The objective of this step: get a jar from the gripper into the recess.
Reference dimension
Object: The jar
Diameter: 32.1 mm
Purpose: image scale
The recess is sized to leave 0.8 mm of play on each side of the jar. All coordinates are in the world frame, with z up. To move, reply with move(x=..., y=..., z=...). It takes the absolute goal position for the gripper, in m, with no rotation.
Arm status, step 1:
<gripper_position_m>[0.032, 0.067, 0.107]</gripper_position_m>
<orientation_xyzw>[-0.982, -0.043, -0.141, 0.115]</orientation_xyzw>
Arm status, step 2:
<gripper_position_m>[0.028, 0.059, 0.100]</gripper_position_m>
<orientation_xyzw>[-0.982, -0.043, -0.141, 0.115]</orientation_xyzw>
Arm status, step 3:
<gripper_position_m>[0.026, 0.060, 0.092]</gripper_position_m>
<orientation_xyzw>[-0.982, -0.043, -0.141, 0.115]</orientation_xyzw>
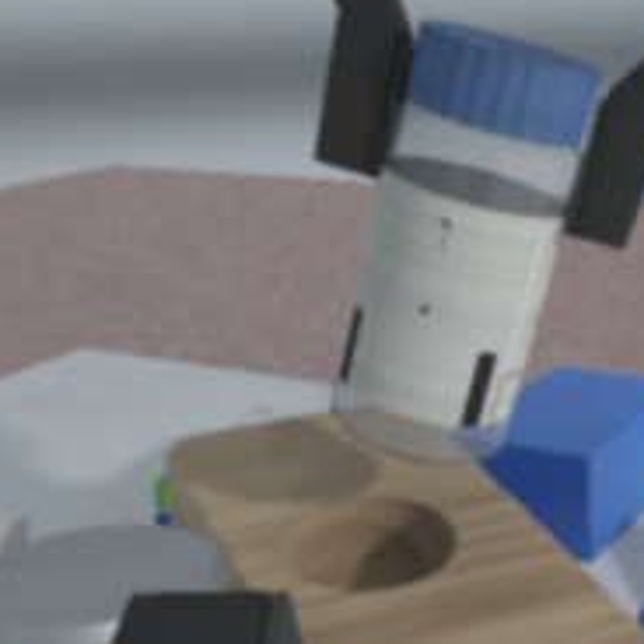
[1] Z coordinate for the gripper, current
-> 0.092
